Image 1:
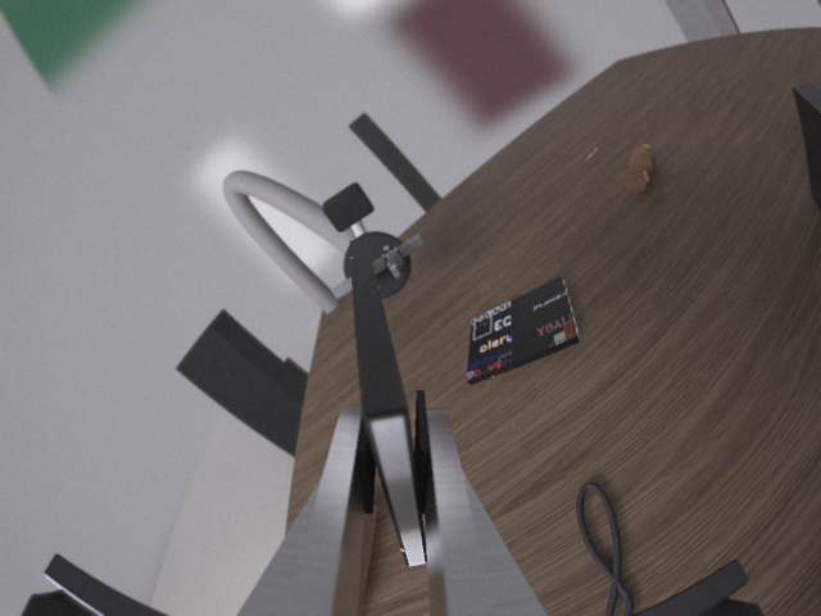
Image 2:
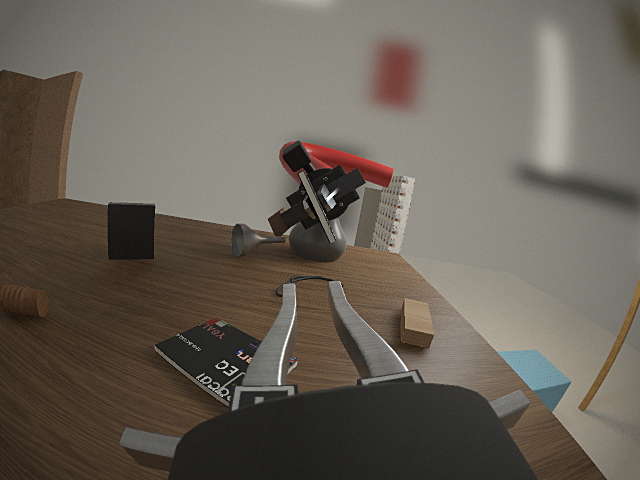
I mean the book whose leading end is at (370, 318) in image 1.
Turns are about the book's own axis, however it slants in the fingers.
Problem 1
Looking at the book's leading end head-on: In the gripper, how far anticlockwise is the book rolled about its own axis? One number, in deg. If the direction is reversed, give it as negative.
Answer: -6.0

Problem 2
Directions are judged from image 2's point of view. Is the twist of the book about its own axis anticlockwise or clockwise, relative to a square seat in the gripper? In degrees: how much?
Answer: clockwise, 6.0 deg

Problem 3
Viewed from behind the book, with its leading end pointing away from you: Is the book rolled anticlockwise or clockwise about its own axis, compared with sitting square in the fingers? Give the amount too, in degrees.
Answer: anticlockwise, 6.0 deg

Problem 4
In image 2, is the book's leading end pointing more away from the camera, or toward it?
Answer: toward

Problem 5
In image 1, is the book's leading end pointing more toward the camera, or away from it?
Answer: away
